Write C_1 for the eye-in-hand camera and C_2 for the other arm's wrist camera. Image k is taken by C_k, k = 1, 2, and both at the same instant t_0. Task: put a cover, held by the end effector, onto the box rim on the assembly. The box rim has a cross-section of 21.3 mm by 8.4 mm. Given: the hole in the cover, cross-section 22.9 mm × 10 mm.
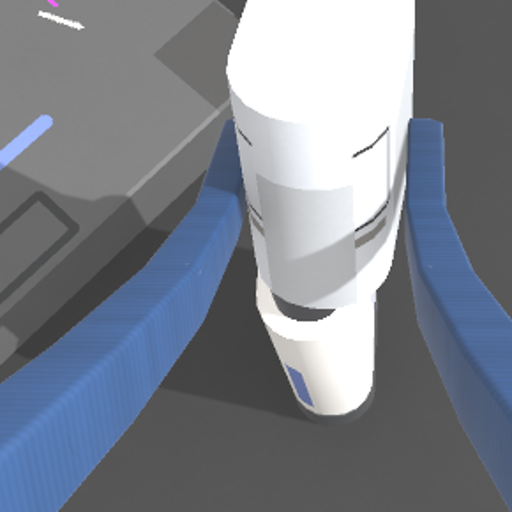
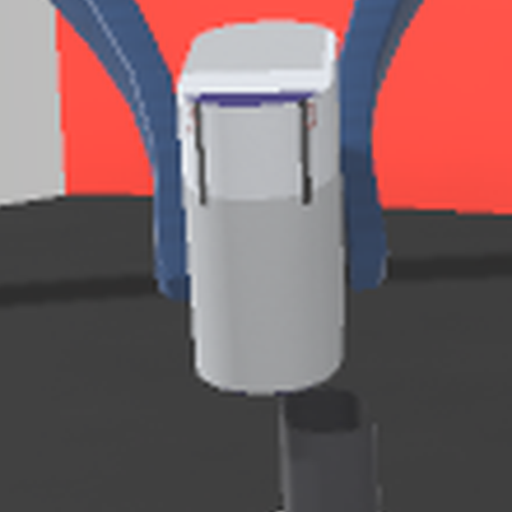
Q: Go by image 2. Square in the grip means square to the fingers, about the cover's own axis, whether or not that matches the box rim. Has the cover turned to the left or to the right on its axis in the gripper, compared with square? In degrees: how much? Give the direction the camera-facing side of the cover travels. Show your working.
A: Across its leading end, its midline runs from (203, 335) to (343, 332)
Square in the fingers, that would run from (203, 338) to (342, 328)
So it's rolled about 7° to the left
Answer: 7° left
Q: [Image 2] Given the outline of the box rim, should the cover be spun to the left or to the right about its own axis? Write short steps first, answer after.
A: Across its leading end, its midline runs from (203, 335) to (343, 332)
Matched to the box rim, that would run from (203, 338) to (342, 328)
So it's rolled about 7° to the left
Answer: right
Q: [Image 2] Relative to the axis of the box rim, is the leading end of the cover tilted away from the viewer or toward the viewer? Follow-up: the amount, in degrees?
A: 15° away
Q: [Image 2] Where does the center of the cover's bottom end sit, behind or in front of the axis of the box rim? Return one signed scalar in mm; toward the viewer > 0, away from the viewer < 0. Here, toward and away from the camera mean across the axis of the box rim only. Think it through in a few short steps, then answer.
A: Image 2: leading end at (273, 333), box rim at (325, 409)
Image 1: leading end at (336, 201), box rim at (301, 196)
Let g be the gap along the axis, d the offset away from image 2's camera, and s the offset to the right in image 2
s ≈ -4.8 mm
In image 2 it looks 7.6 mm out along the axis: 0.98 g + 0.22 d = 7.6
In image 1 it looks -1.3 mm out along the axis: 0.39 g - 0.87 d + 0.3 s = -1.3
Solving: g = 7.1 mm, d = 3.0 mm
Answer: -3.0
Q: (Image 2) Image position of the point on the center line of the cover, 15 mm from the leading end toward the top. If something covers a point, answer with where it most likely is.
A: (265, 190)
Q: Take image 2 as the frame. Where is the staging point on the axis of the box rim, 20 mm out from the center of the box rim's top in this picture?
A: (317, 204)
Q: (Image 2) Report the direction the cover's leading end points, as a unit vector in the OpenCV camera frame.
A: [0.02, 0.84, 0.54]
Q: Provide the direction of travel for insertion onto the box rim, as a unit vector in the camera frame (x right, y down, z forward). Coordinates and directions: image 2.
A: [0.03, 0.95, 0.30]
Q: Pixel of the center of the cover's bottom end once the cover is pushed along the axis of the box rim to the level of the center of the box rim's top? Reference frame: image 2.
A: (276, 405)
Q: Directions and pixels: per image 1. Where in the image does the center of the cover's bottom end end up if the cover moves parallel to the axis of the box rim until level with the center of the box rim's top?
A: (340, 225)
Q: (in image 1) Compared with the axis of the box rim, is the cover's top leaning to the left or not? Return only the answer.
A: no
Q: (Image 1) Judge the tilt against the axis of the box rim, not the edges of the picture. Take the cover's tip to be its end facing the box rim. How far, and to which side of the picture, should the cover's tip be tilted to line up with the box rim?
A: 4° to the right
